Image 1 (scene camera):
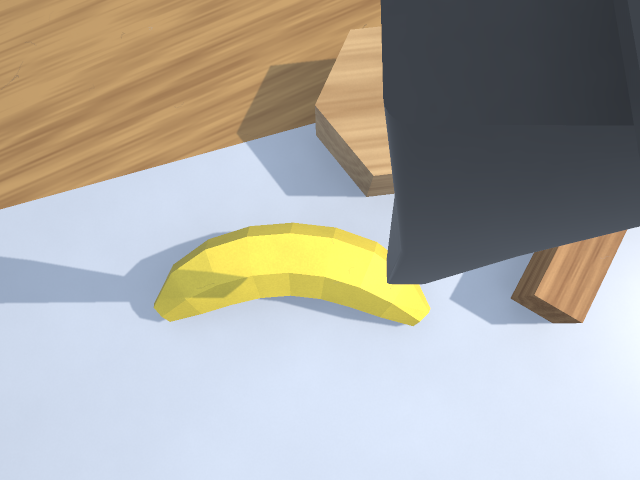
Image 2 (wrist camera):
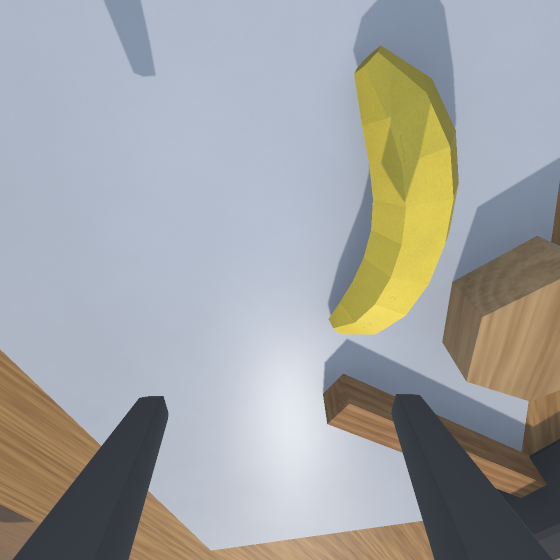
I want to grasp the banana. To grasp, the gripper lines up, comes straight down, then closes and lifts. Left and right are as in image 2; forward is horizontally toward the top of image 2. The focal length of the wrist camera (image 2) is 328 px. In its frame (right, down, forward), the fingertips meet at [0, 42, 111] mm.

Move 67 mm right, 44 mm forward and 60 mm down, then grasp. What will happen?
It's held firmly, and lifts cleanly.

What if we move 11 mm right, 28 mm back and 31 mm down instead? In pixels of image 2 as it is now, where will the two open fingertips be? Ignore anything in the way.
[220, 386] and [386, 384]

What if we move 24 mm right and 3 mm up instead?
[237, 412] and [469, 410]

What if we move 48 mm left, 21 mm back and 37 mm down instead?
[93, 366] and [258, 365]

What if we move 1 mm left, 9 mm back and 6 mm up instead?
[162, 436] and [390, 434]

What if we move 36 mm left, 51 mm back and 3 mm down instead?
[105, 476] and [285, 474]
